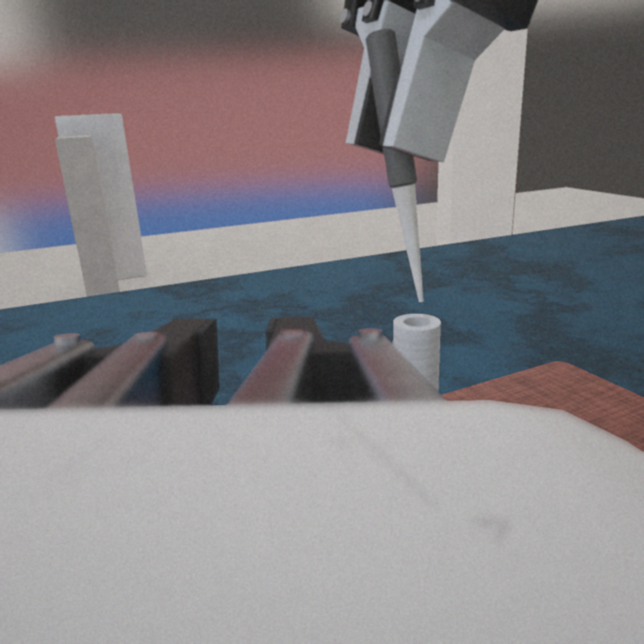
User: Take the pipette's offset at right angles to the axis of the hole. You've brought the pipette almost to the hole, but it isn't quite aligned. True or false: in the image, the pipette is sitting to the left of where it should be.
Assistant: False

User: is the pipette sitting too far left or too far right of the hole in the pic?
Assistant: too far right

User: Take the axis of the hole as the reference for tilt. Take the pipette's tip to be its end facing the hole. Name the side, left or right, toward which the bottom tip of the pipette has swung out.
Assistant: right

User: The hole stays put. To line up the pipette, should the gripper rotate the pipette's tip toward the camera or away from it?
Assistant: Rotate the tip 6° away from the camera.

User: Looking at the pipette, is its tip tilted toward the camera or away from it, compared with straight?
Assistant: toward

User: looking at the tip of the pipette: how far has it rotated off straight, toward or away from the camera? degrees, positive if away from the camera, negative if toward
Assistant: -6°
